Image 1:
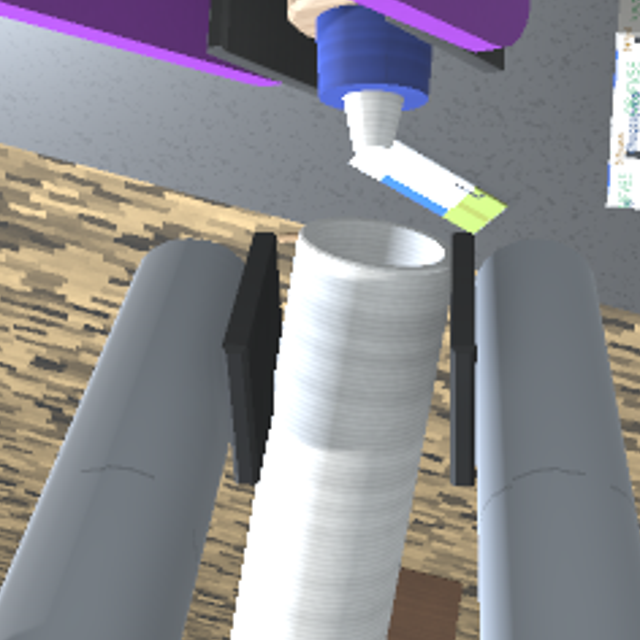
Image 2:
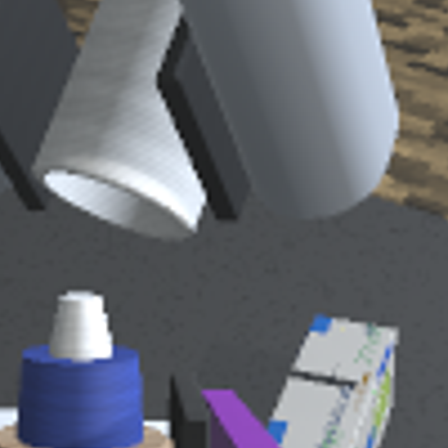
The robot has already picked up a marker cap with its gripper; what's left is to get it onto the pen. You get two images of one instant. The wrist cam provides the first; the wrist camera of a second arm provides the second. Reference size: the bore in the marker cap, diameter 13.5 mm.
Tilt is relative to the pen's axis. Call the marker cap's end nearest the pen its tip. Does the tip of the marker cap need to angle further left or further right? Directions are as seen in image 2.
Further right

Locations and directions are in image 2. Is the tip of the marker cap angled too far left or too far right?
Too far left

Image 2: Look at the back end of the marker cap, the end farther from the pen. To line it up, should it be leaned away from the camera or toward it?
Toward it

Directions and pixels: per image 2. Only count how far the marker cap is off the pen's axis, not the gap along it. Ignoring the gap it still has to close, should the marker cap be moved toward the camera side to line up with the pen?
Yes

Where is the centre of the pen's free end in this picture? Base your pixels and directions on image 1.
[372, 151]

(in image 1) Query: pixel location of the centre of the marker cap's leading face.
[379, 242]

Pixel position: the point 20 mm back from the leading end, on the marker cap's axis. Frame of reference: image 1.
[346, 424]

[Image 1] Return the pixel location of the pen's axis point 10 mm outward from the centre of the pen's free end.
[371, 252]

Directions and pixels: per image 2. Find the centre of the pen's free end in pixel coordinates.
[80, 296]

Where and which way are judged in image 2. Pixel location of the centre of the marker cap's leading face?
[111, 204]

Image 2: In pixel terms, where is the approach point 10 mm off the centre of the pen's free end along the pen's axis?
[81, 186]

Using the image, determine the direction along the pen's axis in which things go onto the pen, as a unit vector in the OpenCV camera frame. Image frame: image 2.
[-0.01, 0.97, 0.25]

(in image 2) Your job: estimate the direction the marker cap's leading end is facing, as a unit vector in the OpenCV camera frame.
[-0.37, 0.93, -0.07]

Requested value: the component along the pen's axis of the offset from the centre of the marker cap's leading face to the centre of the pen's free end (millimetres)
8

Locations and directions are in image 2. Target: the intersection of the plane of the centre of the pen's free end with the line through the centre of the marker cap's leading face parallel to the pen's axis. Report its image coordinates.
[109, 288]

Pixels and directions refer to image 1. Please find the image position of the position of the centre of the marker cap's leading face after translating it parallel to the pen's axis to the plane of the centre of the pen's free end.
[380, 165]

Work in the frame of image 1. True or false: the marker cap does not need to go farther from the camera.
True

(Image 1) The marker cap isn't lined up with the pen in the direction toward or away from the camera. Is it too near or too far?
Too far
